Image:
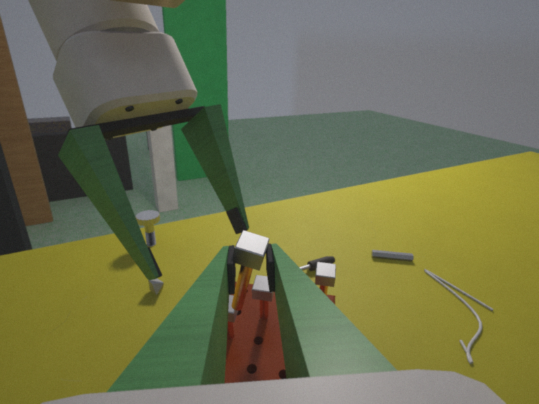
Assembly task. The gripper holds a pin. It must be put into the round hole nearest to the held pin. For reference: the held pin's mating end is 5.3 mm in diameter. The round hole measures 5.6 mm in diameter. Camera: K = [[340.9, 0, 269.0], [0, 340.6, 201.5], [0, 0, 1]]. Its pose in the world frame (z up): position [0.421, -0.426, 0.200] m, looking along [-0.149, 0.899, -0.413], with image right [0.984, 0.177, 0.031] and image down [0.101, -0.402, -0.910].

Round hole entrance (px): (251, 368)
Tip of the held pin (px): (237, 305)
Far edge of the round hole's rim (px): (251, 363)
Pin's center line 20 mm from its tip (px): (244, 275)
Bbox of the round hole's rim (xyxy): [246, 363, 256, 373]
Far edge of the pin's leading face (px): (236, 301)
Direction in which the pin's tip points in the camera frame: [-0.21, 0.82, 0.53]
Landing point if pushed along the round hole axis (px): (242, 369)
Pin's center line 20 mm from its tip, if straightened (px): (234, 275)
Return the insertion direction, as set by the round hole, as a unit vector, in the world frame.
[0.00, 0.17, -0.99]
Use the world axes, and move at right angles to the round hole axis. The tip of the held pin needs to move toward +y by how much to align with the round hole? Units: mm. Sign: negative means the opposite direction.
2
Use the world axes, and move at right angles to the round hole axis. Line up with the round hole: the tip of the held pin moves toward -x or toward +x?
+x
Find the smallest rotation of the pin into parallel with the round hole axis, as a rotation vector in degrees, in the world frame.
[4, -12, -2]
